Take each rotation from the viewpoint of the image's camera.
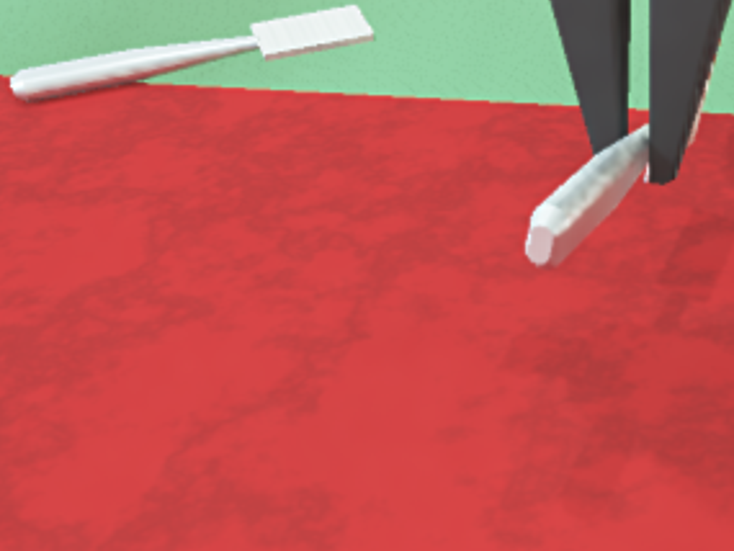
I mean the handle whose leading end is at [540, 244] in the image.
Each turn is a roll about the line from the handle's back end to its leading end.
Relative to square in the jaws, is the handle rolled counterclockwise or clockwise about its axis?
Clockwise
